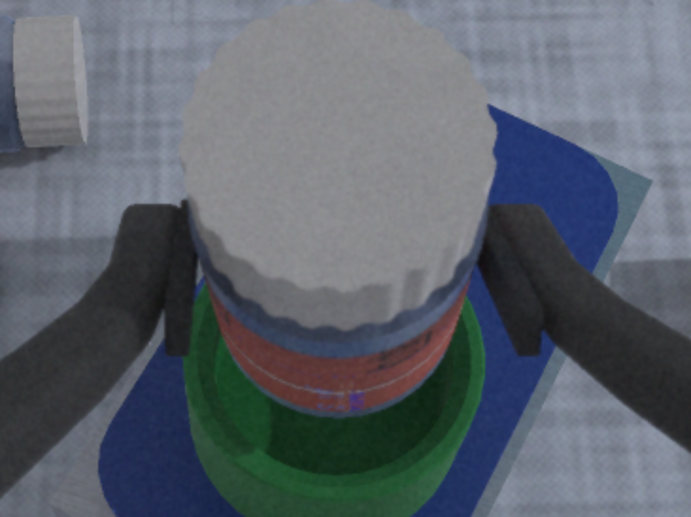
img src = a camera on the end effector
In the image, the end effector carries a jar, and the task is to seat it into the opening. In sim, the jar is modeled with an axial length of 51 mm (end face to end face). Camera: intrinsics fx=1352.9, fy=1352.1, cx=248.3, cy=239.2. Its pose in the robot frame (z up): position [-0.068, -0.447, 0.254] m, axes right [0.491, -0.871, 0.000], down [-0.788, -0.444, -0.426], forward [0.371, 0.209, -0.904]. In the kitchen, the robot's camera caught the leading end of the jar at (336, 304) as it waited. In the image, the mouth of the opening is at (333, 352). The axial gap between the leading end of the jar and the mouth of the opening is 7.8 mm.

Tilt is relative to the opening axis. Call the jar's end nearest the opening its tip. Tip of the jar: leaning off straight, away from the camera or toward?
Away
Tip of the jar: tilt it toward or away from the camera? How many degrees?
Toward, 7°
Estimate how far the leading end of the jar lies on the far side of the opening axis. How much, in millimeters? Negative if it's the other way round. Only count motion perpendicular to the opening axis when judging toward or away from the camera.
3.1
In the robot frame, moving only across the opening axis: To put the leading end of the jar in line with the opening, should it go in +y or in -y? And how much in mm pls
1.6 mm -y
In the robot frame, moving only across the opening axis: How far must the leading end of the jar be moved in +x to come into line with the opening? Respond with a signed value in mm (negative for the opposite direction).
-2.8
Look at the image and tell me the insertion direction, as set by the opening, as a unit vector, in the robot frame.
[0.00, 0.00, -1.00]
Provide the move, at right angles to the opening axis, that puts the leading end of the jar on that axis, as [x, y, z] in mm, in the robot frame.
[-2.8, -1.6, 0.0]
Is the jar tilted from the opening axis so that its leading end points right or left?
right
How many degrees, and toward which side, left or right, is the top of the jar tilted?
2 degrees, left
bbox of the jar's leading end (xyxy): [236, 210, 437, 403]
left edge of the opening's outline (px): (214, 333)
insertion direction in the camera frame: [0.00, 0.43, 0.90]
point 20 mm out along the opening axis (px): (344, 288)
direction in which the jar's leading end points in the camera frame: [0.06, 0.32, 0.95]
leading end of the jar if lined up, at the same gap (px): (337, 329)
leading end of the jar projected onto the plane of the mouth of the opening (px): (333, 328)
